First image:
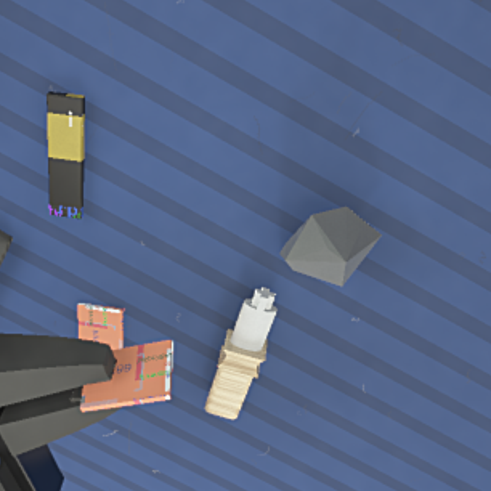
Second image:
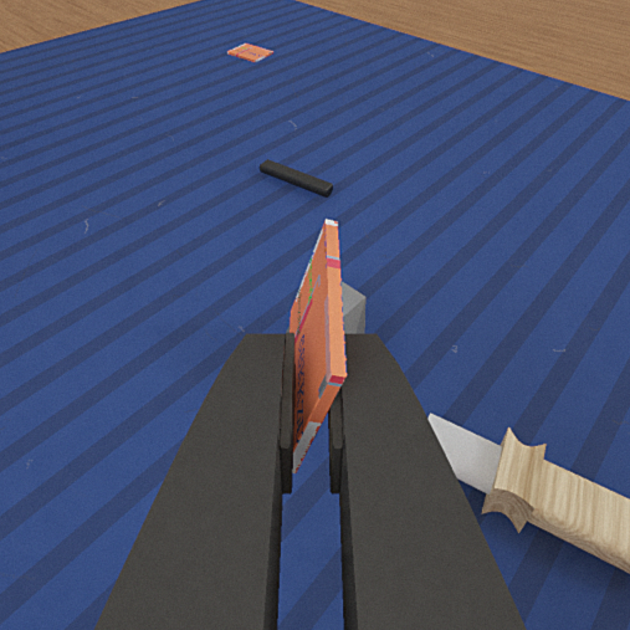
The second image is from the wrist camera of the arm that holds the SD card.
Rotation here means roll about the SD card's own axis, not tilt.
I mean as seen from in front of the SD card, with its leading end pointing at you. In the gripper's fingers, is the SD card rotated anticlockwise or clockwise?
Anticlockwise

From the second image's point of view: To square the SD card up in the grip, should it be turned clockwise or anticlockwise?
Anticlockwise

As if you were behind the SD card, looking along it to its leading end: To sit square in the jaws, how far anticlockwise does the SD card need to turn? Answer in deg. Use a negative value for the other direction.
+16

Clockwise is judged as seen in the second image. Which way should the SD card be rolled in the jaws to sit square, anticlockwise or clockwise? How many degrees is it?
16° anticlockwise
